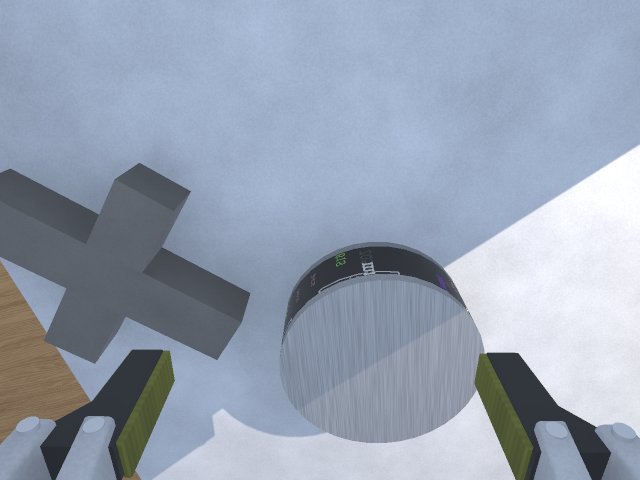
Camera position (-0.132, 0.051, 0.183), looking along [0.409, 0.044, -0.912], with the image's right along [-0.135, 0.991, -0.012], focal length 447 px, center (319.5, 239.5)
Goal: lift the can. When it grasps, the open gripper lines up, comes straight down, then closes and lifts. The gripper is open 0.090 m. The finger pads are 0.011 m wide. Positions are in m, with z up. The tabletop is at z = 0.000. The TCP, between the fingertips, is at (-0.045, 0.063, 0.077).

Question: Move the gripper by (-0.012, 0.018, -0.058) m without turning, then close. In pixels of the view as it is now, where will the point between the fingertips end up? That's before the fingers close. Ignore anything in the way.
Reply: (372, 253)

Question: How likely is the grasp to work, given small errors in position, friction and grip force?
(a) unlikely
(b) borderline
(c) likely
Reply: a
